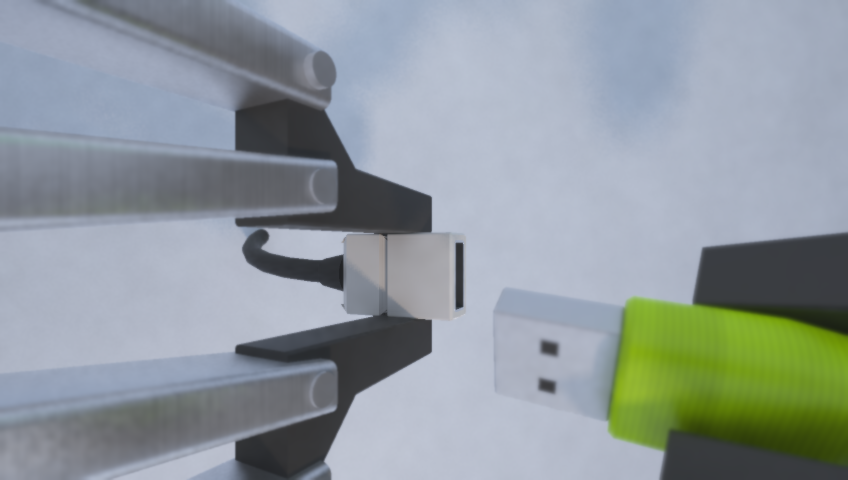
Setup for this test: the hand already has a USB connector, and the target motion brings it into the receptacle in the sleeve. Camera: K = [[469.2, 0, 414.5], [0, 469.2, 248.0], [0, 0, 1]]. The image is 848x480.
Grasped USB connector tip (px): (499, 341)
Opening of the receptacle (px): (459, 275)
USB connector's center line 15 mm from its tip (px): (650, 373)
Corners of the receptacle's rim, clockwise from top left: (455, 242), (463, 242), (463, 307), (455, 310)
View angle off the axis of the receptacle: 71°
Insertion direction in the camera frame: [-0.91, 0.00, 0.41]
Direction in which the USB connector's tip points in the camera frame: [-0.91, -0.13, 0.39]
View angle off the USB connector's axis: 79°
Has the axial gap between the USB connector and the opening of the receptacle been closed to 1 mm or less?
No
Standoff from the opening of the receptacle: 15.7 mm
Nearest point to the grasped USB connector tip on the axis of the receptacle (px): (545, 277)
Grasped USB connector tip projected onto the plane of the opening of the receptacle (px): (373, 331)
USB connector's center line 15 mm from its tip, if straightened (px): (651, 353)
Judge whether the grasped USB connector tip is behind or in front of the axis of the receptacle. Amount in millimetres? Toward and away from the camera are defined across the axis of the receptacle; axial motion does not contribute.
32.3 mm in front
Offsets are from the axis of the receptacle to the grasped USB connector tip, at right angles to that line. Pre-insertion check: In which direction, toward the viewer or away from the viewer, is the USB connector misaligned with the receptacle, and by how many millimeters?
Toward the viewer, 32.3 mm
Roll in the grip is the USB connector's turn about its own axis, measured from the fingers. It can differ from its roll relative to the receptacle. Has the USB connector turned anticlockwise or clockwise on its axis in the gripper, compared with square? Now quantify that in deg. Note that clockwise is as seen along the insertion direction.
24° clockwise
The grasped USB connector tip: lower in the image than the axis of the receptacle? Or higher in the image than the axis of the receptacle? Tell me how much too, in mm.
8.8 mm lower
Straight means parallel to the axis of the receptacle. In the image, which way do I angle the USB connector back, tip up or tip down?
Tip down
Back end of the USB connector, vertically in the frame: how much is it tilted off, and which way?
7°, down
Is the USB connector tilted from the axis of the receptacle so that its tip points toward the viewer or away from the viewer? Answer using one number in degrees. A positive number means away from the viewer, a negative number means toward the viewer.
-1
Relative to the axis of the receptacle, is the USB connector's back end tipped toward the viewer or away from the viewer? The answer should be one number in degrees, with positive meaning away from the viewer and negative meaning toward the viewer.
1
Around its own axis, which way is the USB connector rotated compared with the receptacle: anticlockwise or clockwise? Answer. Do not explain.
Anticlockwise
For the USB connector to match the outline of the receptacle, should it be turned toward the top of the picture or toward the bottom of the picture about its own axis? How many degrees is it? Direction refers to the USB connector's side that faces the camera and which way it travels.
31° up
